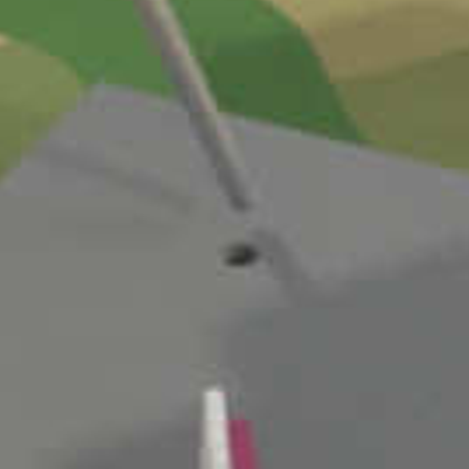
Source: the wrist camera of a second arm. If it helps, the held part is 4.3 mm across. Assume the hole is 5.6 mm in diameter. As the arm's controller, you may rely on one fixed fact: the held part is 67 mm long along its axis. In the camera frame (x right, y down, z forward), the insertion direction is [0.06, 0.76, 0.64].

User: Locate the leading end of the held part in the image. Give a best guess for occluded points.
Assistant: [244, 201]

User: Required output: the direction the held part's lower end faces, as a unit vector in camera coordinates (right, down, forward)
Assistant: [0.39, 0.64, 0.66]

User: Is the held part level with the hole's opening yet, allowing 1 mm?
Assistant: No

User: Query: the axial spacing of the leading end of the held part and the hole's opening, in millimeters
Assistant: 5.5 mm

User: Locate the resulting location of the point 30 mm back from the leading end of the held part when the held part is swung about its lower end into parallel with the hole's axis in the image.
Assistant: [246, 25]

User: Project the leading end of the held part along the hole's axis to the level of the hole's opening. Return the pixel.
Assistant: [244, 229]

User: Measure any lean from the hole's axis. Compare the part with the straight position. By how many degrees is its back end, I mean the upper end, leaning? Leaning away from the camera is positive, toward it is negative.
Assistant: -7.3°

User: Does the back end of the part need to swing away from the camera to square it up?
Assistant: Yes

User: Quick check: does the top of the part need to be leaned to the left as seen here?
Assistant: No.

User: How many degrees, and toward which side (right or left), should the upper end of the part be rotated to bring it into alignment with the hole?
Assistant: 19.3° to the right

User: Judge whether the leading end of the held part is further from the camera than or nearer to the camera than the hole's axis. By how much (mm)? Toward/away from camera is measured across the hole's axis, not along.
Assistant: Further, 6.1 mm

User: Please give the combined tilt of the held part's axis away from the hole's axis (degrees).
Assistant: 20.6°
